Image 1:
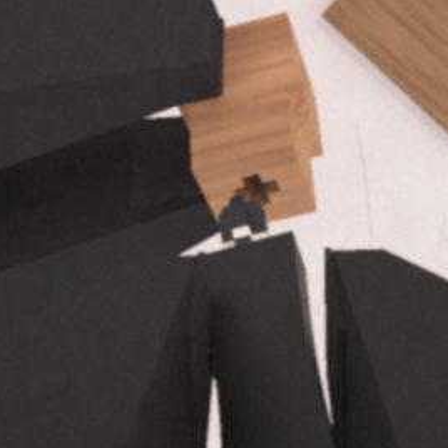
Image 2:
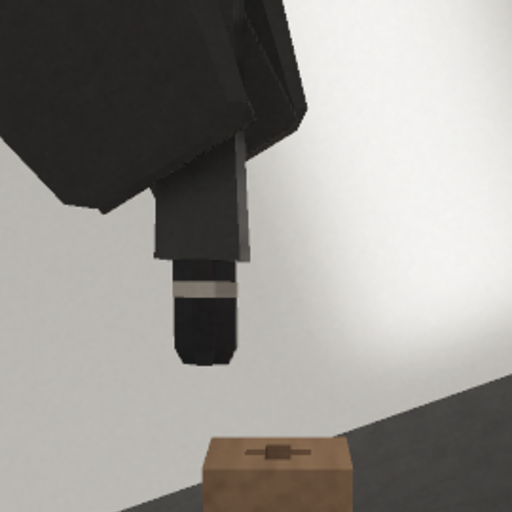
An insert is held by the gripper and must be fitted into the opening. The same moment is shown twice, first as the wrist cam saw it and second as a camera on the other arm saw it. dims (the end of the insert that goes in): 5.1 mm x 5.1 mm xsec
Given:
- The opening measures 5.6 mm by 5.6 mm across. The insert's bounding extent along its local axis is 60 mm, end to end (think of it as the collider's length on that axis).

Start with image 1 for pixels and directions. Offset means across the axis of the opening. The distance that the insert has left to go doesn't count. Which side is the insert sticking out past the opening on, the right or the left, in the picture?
left
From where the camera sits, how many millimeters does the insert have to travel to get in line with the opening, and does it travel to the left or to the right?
1.9 mm, to the right
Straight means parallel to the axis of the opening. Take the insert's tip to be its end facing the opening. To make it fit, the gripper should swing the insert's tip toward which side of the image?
Right
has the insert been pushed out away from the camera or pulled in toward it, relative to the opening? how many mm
pulled in toward the camera, 5.6 mm
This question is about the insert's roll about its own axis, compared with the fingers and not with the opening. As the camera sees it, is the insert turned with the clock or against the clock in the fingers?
against
